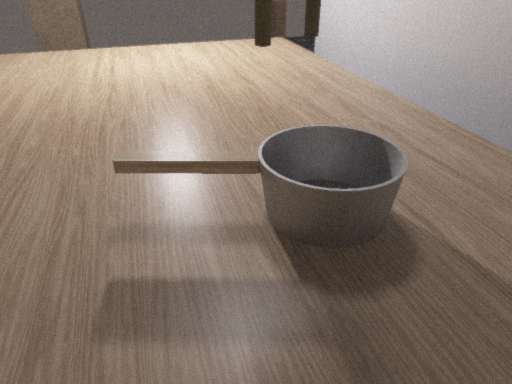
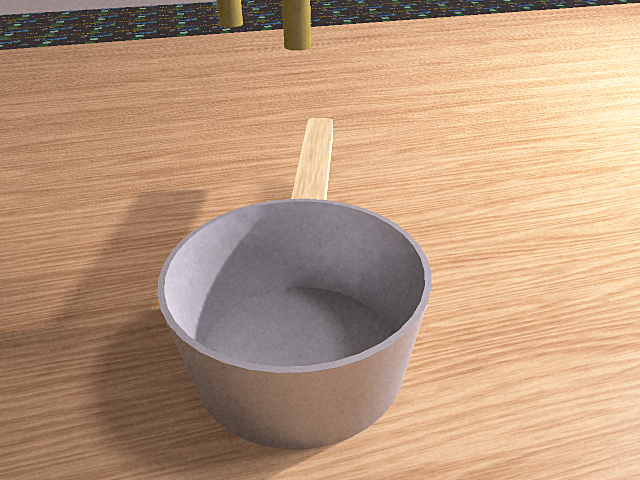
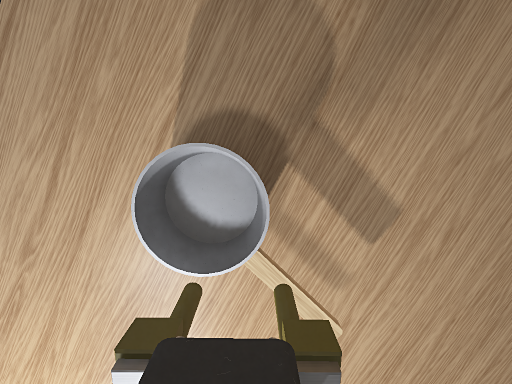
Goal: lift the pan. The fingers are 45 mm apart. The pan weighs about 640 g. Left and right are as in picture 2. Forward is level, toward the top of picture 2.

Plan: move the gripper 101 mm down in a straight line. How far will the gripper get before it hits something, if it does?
All the way
